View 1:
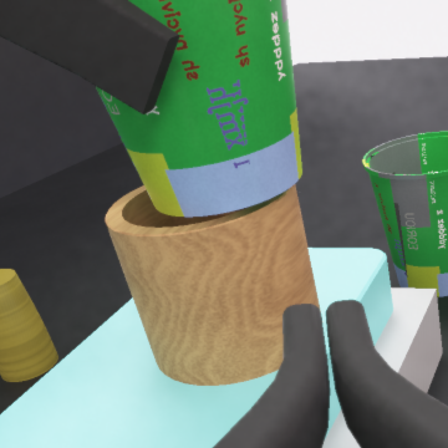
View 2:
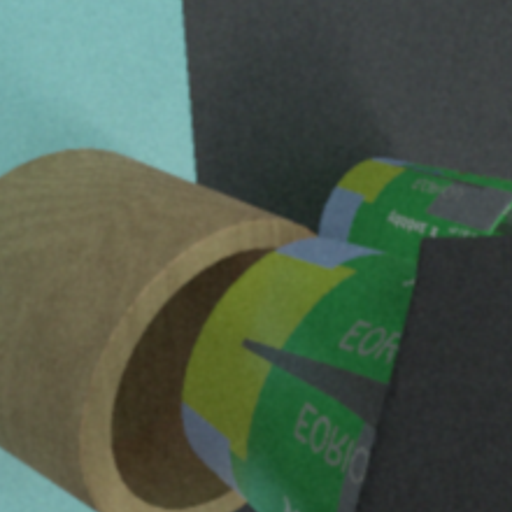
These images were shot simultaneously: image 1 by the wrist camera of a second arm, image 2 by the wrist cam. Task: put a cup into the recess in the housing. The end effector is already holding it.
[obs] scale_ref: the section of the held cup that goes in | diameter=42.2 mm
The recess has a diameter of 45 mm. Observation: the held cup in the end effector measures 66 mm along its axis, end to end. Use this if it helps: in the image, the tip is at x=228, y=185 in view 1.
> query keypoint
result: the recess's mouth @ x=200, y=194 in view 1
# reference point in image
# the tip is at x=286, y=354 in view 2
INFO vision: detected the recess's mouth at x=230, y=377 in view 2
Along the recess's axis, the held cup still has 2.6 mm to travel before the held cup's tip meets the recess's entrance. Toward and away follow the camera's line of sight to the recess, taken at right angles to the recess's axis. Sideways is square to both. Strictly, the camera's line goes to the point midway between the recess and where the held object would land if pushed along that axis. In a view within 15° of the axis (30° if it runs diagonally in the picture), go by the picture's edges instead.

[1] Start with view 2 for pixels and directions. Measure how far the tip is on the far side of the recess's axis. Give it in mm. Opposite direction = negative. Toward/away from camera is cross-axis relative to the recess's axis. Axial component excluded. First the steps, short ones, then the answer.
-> View 2: tip at x=286, y=354, recess at x=230, y=377
View 1: tip at x=228, y=185, recess at x=200, y=194
Let g be the gap along the axis, d the offset away from view 2's camera, and s the offset downward in view 2
s ≈ -7.2 mm
In view 2 it looks 6.2 mm out along the axis: 0.75 g + 0.66 d + 0.02 s = 6.2
In view 1 it looks 0.8 mm out along the axis: 0.95 g - 0.3 d - 0.05 s = 0.8
Solving: g = 2.6 mm, d = 6.7 mm
=> +6.7
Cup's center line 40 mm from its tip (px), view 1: x=186, y=33
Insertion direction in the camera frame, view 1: [0.14, 0.84, 0.52]
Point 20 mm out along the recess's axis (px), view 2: x=315, y=421
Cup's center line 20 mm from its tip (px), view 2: x=369, y=398
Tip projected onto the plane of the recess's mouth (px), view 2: x=275, y=349
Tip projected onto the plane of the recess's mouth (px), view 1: x=230, y=193
